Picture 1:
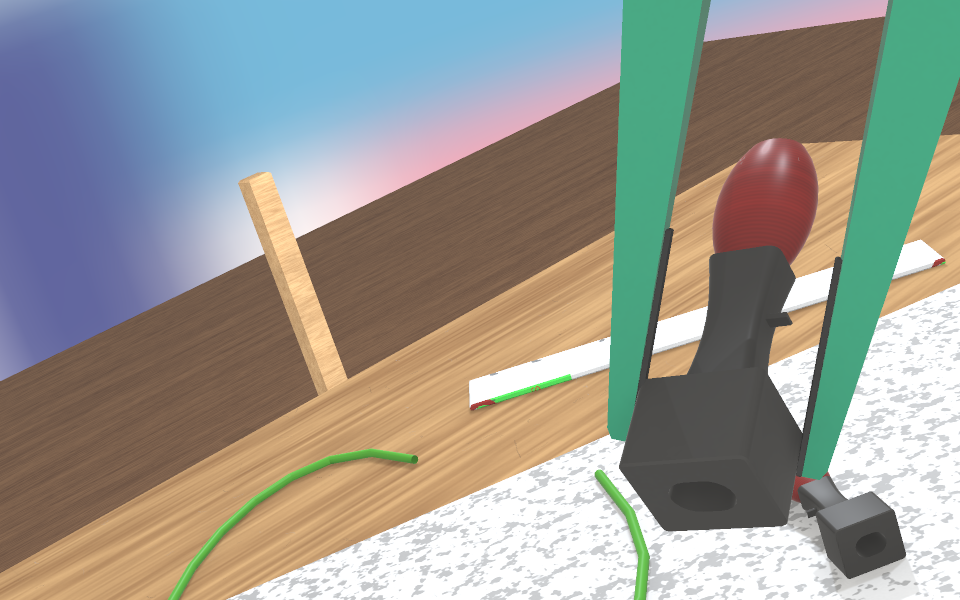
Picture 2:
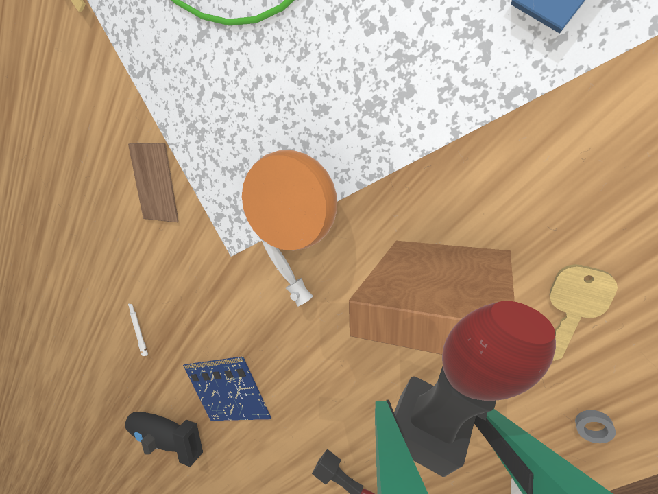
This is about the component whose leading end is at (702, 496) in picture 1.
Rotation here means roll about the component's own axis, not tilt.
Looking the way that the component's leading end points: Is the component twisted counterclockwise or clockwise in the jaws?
clockwise
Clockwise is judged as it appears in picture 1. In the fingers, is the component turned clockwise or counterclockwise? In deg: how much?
28° counterclockwise
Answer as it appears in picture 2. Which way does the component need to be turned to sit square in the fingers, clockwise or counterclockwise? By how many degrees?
28° counterclockwise
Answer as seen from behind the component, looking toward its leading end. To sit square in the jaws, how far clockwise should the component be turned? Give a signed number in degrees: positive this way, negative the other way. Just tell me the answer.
-28
